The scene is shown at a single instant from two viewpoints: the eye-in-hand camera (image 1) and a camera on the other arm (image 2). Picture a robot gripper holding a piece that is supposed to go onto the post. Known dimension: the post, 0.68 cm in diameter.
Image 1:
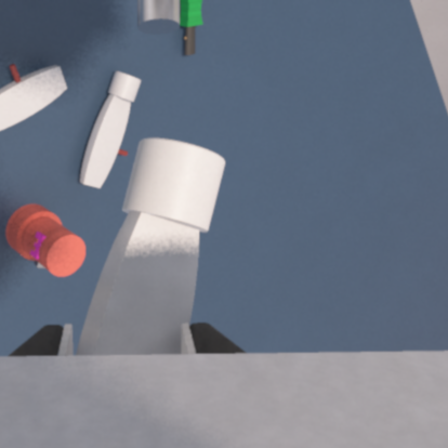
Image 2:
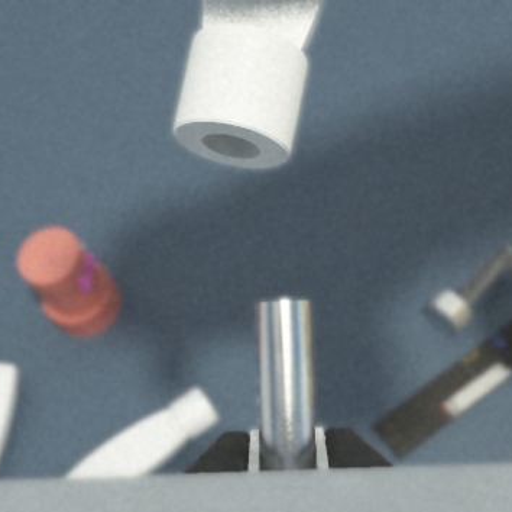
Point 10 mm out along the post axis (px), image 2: [279, 218]
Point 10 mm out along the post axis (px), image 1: [159, 89]

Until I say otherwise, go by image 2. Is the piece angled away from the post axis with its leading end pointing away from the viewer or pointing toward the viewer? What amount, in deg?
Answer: Toward, 7.6°

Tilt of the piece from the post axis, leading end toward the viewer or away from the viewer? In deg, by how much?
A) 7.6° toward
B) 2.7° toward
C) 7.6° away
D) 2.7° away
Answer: A
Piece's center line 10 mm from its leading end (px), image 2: [247, 70]

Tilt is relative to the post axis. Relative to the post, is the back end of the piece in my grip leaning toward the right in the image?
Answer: Yes

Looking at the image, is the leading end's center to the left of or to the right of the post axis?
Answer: Left

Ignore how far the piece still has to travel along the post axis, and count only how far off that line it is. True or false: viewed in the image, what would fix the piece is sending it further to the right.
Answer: True
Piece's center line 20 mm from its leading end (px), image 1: [152, 267]
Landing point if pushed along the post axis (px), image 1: [180, 36]

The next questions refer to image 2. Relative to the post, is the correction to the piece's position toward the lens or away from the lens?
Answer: Toward the lens

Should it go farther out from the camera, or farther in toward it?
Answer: Farther in toward the camera, 2 mm.
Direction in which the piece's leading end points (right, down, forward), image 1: [0.25, -0.97, 0.01]
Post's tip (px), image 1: [158, 26]
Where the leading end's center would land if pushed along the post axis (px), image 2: [236, 304]
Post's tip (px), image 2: [282, 302]
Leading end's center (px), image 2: [231, 146]
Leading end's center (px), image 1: [182, 151]

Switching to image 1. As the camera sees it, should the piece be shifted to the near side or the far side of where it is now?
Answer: the near side

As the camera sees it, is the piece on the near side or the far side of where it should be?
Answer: the far side
